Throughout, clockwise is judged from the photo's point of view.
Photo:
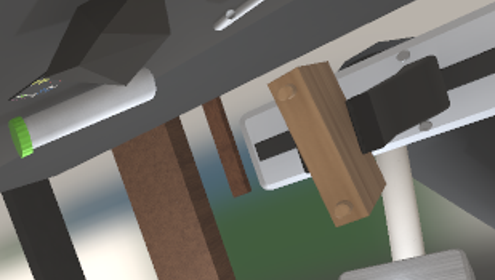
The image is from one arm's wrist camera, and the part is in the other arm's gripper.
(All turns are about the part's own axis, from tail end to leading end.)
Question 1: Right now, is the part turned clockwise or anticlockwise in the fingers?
anticlockwise

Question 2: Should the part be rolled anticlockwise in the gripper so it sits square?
no
